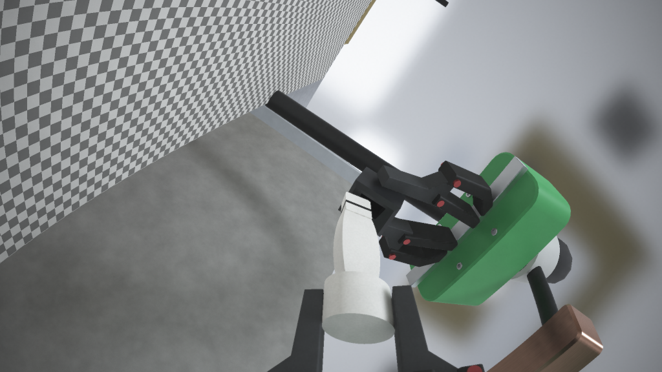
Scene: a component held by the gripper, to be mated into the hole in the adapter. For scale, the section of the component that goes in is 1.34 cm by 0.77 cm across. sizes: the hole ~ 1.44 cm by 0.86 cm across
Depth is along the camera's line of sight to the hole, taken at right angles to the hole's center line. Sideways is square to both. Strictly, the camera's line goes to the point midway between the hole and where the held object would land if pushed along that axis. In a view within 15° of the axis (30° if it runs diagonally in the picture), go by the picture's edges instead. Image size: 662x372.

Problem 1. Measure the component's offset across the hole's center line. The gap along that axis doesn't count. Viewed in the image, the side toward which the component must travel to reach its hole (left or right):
Right
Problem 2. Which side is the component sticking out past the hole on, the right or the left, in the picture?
left
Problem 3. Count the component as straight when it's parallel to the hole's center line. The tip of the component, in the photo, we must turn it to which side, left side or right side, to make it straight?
right
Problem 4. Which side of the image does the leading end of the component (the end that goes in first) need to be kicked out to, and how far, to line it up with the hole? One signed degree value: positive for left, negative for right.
-22°
